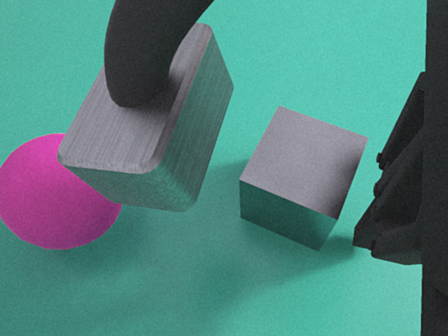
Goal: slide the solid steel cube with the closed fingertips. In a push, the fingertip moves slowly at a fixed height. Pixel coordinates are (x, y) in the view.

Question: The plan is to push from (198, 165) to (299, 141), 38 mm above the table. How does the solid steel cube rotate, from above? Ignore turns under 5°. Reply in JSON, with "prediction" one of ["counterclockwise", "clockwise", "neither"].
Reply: {"prediction": "clockwise"}
